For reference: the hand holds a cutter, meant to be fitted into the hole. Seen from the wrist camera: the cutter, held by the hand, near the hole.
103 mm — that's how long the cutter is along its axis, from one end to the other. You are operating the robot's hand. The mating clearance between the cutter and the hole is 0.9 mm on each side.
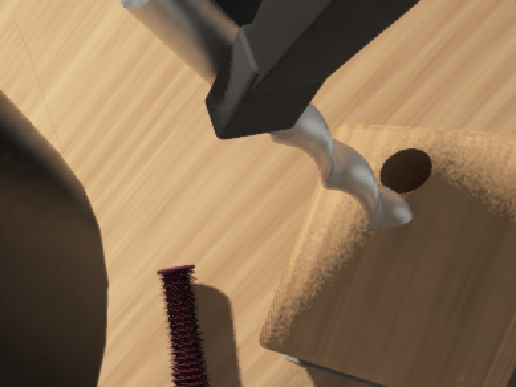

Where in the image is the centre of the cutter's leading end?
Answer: (391, 219)

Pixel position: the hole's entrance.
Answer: (405, 170)

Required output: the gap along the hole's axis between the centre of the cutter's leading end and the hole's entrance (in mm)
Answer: 8.0 mm

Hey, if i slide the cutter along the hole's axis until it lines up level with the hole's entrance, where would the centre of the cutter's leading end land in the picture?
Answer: (401, 226)

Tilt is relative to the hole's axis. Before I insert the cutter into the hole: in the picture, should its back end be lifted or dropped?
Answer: Dropped

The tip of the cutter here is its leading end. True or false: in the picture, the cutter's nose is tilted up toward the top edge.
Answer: False

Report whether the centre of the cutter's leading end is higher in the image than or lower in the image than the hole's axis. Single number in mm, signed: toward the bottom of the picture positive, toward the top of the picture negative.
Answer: 14.0

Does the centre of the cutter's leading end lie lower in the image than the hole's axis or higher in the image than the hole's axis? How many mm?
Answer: lower, 14.0 mm

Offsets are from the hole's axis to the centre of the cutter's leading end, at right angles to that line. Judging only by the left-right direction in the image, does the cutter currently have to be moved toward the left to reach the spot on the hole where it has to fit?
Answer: No

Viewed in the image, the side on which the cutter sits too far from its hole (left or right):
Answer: Left

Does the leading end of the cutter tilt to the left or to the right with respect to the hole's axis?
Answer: right

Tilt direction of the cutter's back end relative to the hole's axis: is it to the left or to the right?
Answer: left
